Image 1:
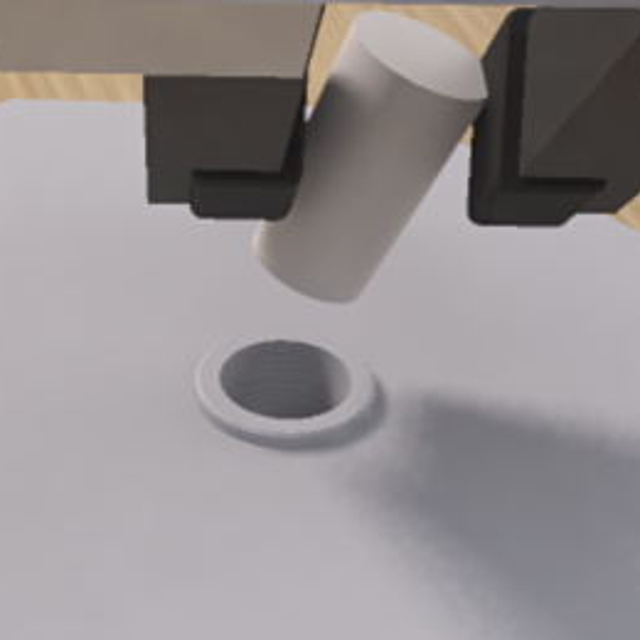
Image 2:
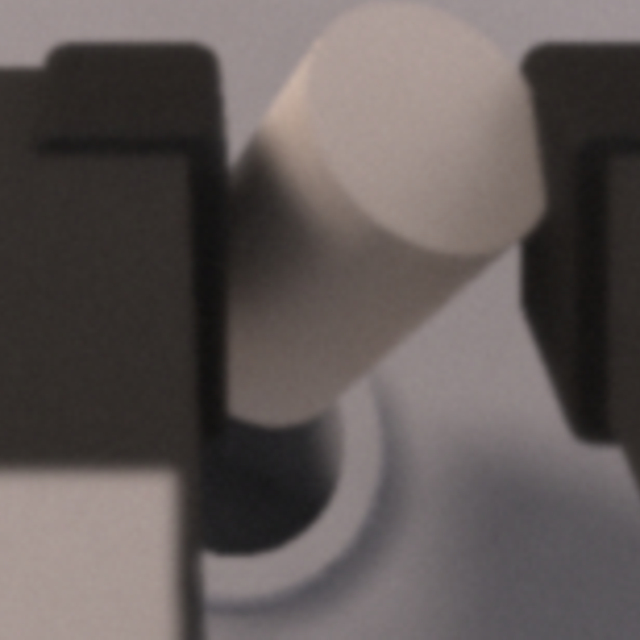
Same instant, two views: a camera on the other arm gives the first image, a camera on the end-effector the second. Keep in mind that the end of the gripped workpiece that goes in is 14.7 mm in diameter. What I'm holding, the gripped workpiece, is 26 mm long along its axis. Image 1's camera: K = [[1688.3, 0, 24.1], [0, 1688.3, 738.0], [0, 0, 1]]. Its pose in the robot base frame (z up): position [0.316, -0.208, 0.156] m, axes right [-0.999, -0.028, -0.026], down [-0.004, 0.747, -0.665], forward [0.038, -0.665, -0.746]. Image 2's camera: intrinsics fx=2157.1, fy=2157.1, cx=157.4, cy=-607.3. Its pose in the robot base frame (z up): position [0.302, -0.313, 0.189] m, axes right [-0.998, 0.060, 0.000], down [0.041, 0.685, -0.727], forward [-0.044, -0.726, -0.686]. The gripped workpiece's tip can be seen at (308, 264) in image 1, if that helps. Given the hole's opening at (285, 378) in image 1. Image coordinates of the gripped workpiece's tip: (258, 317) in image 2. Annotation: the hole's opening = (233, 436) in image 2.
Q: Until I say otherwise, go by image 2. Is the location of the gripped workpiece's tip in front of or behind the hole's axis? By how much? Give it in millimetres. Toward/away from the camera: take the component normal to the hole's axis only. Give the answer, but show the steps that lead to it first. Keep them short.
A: Image 2: leading end at (258, 317), hole at (233, 436)
Image 1: leading end at (308, 264), hole at (285, 378)
Let g be the gap along the axis, d the offset away from image 2's camera, and s the offset to the right in image 2
s ≈ 1.1 mm
In image 2 it looks 7.1 mm out along the axis: 0.36 g + 0.93 d - 0.01 s = 7.1
In image 1 it looks 12.5 mm out along the axis: 0.81 g + 0.59 d - 0.01 s = 12.5
Solving: g = 13.8 mm, d = 2.3 mm
Answer: Behind, 2.3 mm

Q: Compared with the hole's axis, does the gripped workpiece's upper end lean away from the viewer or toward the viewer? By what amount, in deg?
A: Away, 4 deg

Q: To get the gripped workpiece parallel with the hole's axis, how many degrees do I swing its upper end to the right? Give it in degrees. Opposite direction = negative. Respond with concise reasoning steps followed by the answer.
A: Leading end at (258, 317)
20 mm back along its center line: (389, 169)
If it were straight, that would be at (269, 169)
The difference has a component of 120.8 px to the right
At about 17.13 px/mm, that's 120.8 / 17.13 = 7.1 mm
Its upper end leans asin(7.1 / 20) = 21° that way, so its leading end points to the left
Answer: -21

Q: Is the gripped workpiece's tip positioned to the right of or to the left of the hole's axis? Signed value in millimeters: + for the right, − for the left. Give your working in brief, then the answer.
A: Leading end at (258, 317), hole at (233, 436)
Gap along the axis ≈ 13.9 mm
Pushed straight in, it lands at (252, 404)
Its miss has a component of 16.1 px to the right
Scale that way ≈ 14.59 px/mm
Offset = 16.1 / 14.59 = 1.1 mm
Answer: +1.1
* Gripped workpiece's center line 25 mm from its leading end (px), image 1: (420, 59)
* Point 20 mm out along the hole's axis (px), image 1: (302, 225)
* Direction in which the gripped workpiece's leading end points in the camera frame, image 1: [-0.34, 0.63, 0.70]
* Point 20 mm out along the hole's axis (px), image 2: (241, 309)
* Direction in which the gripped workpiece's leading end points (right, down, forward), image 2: [-0.36, 0.70, 0.62]
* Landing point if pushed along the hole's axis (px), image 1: (296, 368)

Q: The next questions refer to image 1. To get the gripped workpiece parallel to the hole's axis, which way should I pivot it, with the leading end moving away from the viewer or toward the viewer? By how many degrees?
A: Away, 4 deg
